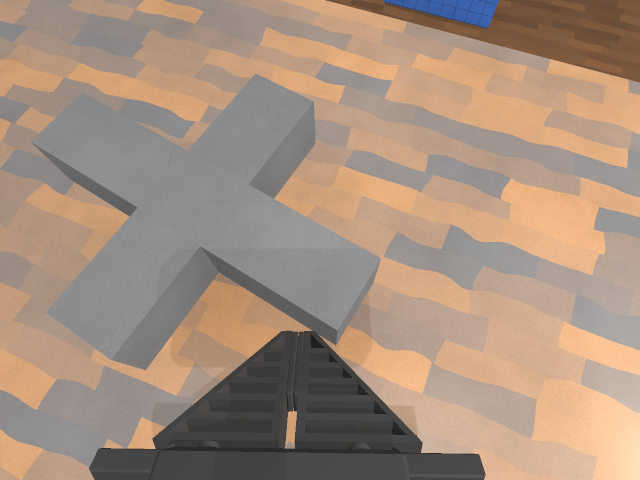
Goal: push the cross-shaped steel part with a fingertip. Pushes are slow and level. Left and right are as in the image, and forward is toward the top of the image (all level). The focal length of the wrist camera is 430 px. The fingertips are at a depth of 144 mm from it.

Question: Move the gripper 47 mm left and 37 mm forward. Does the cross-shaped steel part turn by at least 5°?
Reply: Yes
